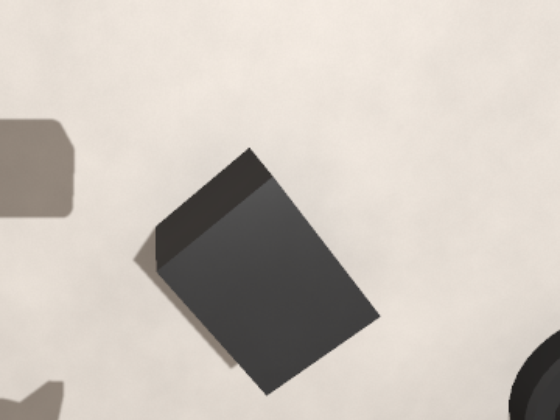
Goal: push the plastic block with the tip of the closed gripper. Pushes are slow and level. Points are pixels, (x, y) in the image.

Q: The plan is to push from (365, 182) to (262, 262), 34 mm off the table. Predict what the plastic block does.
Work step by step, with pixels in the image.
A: In the image, it goes mostly left.
The center of mass is at (257, 267).
The push's line passes through the center of mass.
Pushing left, through the center of mass, slides it with almost no turn.
Answer: It slides along with almost no turn.
